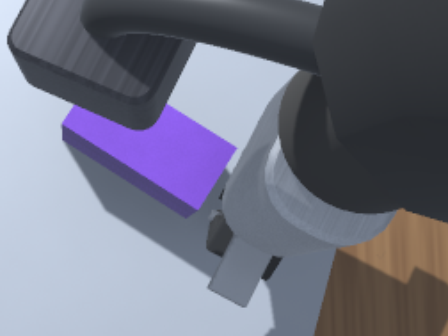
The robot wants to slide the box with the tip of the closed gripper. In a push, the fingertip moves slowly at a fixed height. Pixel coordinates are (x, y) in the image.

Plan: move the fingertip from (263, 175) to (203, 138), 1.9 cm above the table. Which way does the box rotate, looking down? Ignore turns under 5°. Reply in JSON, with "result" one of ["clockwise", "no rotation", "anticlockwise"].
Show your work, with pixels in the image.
In the image, it goes mostly left.
The center of mass is at (145, 143).
The push's line passes above the center of mass.
Pushing left, above the center of mass, turns it counterclockwise.
Answer: {"result": "anticlockwise"}
